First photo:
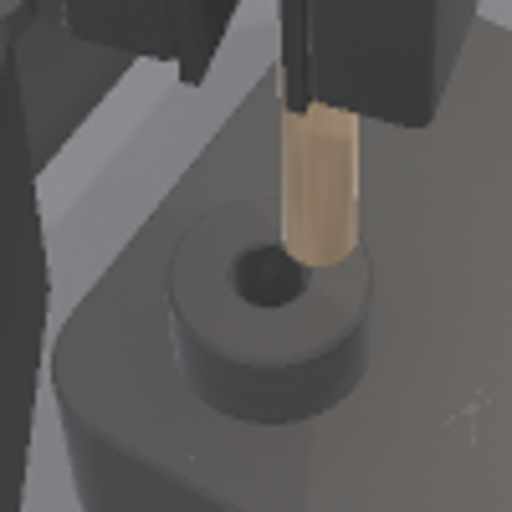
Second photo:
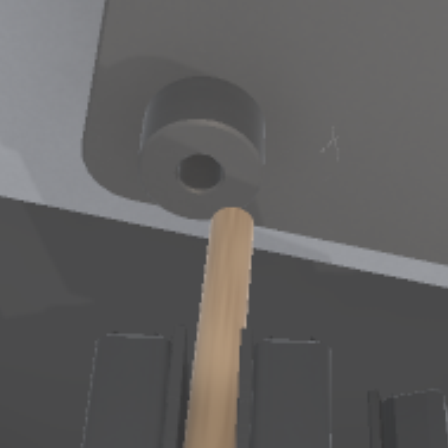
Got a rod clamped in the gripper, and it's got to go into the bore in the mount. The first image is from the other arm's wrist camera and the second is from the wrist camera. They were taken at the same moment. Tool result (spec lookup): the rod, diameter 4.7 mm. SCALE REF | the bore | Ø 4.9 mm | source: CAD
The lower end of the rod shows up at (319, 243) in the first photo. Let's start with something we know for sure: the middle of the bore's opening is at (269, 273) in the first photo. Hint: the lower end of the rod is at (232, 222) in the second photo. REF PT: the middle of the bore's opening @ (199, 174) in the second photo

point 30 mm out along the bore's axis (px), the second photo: (180, 378)
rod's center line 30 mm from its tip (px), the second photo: (212, 420)
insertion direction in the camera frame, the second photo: [0.05, -0.78, 0.62]
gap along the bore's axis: 6.7 mm
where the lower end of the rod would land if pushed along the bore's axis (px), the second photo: (235, 181)
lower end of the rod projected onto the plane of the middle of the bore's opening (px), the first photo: (320, 300)

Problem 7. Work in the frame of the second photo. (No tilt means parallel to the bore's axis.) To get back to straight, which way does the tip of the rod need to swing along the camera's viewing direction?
Toward the camera

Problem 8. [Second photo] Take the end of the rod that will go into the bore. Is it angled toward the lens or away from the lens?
Away from the lens

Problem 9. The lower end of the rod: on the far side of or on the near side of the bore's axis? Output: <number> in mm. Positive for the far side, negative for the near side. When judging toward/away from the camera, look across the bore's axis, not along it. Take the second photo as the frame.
0.7

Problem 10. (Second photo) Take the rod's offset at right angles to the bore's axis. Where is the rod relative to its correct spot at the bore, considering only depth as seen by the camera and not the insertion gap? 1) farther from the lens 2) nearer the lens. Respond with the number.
1

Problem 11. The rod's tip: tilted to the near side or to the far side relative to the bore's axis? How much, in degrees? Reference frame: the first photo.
near side, 5 degrees

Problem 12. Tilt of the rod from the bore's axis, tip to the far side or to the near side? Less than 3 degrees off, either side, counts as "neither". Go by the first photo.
near side
